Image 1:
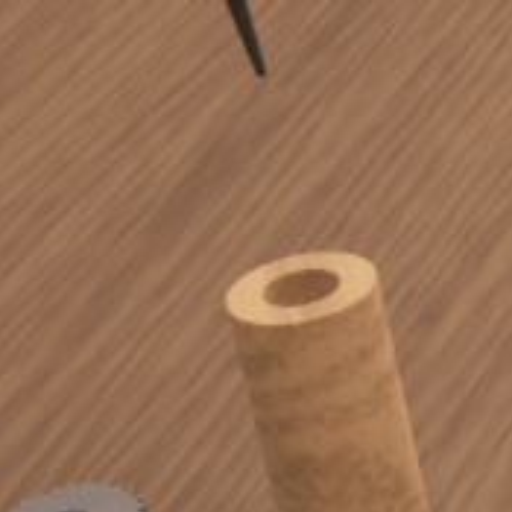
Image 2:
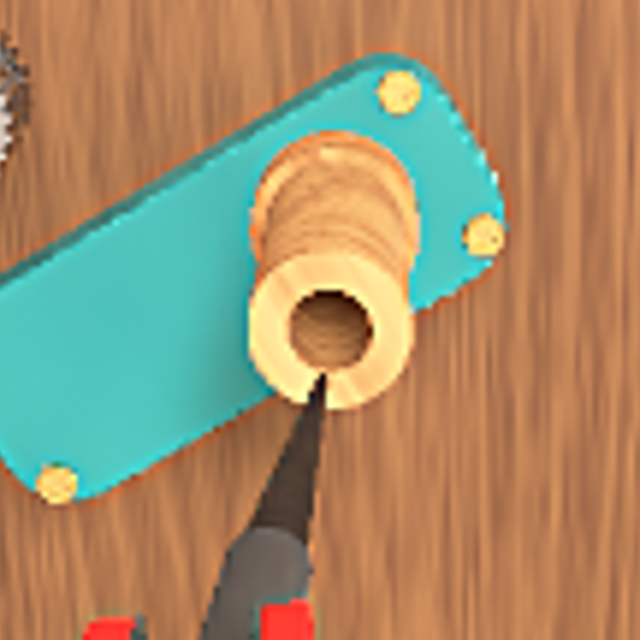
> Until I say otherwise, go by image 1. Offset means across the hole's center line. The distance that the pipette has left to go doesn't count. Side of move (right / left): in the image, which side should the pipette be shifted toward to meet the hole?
Left
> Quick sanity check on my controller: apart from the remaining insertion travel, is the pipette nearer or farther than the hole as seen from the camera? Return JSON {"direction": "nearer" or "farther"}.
{"direction": "farther"}
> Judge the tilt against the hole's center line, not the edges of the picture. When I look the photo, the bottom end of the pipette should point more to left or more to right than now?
left
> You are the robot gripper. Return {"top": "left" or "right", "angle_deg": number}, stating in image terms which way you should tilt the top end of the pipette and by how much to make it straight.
{"top": "right", "angle_deg": 6.0}
